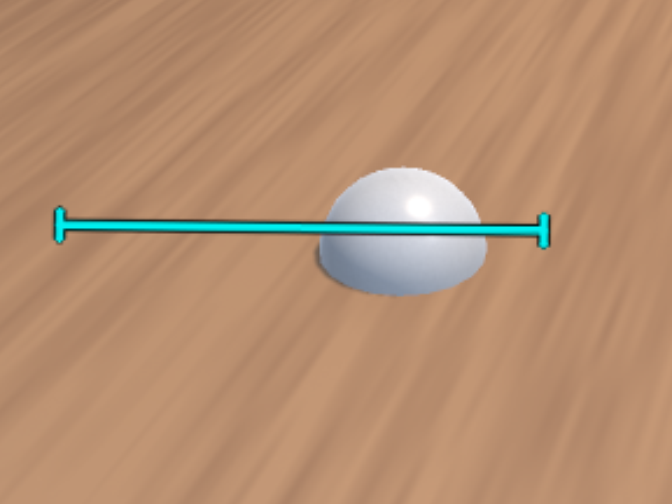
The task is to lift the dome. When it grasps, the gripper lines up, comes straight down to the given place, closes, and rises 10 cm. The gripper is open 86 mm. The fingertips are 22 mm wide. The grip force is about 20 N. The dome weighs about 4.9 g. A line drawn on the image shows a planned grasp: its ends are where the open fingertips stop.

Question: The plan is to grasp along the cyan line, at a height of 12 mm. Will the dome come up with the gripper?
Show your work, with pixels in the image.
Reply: Open fingertips: (59, 224) and (543, 230)
Way in: clear.
The fingers overlap it by 3 mm from their tips.
They meet a corner or a slope.
That's too steep for friction to hold.
Answer: No
